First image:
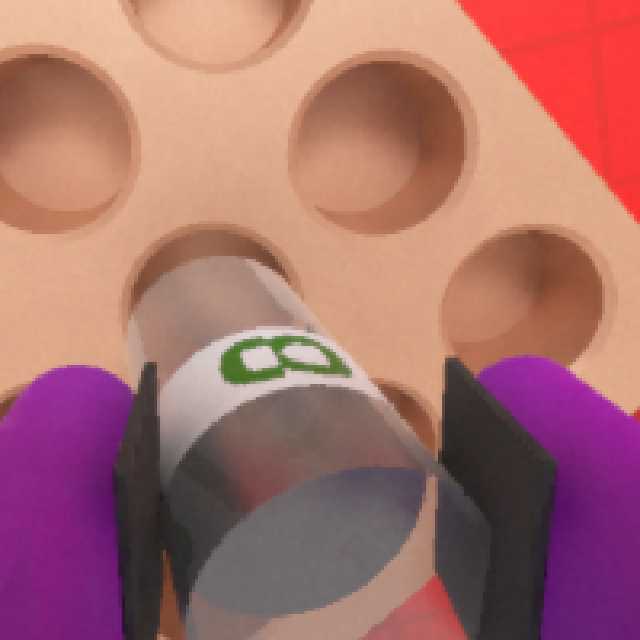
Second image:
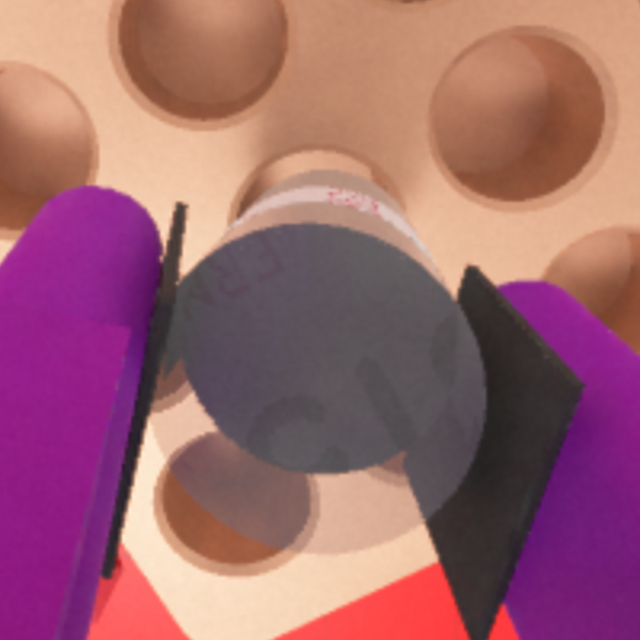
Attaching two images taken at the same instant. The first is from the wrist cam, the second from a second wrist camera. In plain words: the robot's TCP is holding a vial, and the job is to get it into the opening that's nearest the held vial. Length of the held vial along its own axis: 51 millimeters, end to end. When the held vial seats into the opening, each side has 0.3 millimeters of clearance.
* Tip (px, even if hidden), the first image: [216, 340]
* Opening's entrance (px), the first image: [212, 313]
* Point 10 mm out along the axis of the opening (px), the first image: [215, 333]
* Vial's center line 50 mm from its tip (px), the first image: [343, 601]
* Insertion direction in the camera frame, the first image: [-0.05, -0.26, 0.96]
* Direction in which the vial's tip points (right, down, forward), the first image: [-0.21, -0.35, 0.91]
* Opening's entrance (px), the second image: [317, 233]
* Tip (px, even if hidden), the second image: [325, 258]
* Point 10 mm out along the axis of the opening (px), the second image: [323, 253]
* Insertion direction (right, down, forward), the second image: [0.03, -0.20, 0.98]
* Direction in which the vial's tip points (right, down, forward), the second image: [0.16, -0.07, 0.98]
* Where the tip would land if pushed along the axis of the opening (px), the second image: [317, 232]
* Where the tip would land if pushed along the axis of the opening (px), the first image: [212, 314]
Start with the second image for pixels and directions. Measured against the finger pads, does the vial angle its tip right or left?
Right
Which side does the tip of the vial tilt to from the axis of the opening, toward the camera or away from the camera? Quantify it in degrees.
Away, 9°
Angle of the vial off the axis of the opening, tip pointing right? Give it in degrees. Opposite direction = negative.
5
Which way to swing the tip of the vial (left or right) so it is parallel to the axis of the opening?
Left
